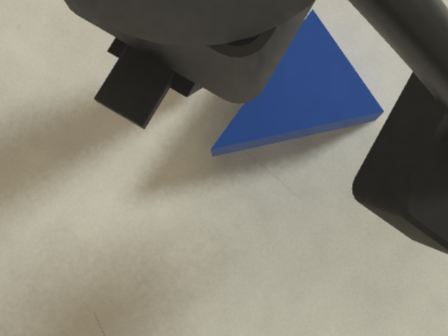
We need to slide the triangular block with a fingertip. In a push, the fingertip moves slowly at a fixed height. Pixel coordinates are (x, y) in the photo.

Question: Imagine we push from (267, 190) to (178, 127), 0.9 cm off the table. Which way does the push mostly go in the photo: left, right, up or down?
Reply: left

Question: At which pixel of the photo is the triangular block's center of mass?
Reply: (300, 94)

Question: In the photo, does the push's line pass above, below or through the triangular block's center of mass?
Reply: Below it

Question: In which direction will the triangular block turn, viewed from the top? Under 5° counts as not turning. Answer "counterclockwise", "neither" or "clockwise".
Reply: clockwise
